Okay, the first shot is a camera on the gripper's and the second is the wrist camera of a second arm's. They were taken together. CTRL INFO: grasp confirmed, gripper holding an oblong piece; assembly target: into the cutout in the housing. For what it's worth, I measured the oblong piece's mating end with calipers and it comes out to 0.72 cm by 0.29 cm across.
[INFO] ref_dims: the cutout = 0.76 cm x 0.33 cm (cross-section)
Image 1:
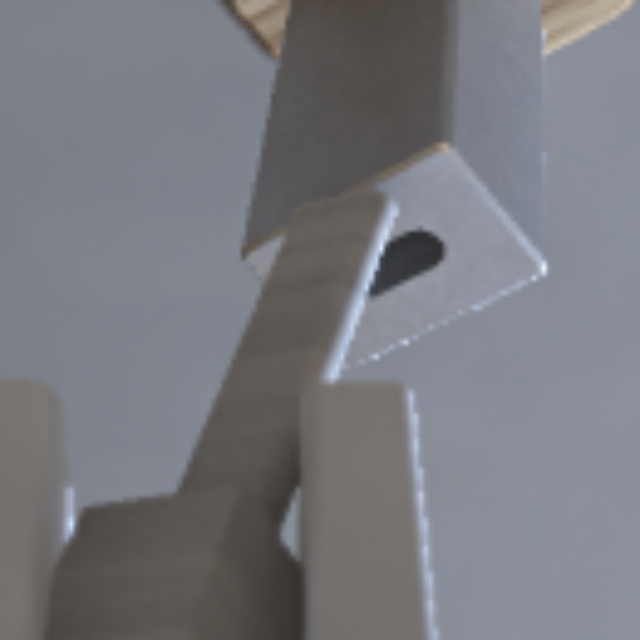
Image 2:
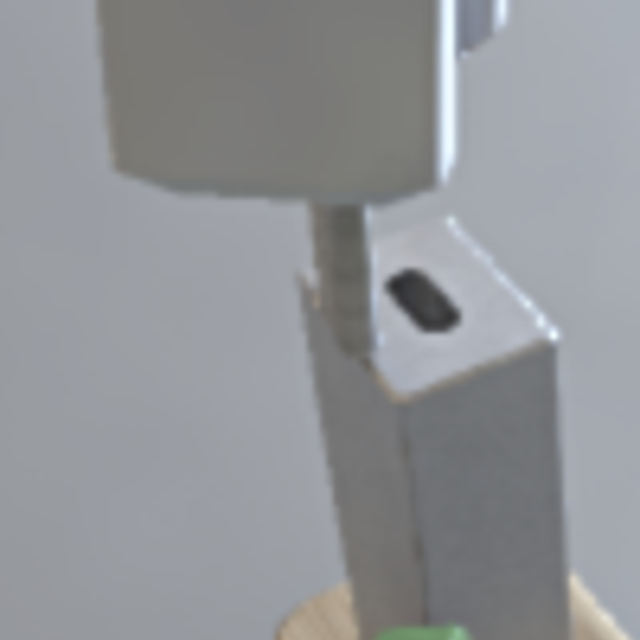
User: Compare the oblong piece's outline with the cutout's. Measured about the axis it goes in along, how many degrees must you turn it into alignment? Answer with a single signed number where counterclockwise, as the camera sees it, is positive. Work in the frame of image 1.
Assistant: +9 degrees
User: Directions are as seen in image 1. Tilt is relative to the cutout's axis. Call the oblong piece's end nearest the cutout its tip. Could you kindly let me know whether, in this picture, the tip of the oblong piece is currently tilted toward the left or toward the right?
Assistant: The tip is tilted toward the right.
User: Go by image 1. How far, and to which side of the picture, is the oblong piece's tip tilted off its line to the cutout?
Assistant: 10° to the right
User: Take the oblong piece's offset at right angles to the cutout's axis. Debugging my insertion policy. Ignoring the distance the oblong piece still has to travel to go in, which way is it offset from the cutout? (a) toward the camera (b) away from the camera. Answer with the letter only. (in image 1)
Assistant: a
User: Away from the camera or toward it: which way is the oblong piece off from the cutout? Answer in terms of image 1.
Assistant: toward
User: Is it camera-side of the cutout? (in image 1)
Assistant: Yes.
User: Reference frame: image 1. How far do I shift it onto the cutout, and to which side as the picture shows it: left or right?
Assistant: 3 mm to the right
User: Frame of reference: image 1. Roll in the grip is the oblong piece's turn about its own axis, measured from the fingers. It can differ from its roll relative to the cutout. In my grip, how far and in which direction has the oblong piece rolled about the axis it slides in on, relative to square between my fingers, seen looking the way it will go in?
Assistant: 29° counterclockwise
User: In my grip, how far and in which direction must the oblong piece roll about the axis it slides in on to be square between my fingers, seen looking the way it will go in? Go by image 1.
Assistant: 29° clockwise
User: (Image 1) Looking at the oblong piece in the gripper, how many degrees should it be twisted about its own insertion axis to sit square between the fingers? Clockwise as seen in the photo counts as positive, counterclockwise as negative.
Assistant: 29°
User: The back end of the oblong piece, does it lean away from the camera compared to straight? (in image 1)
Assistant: Yes
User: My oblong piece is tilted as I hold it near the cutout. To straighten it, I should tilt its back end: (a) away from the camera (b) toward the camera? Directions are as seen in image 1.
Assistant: b
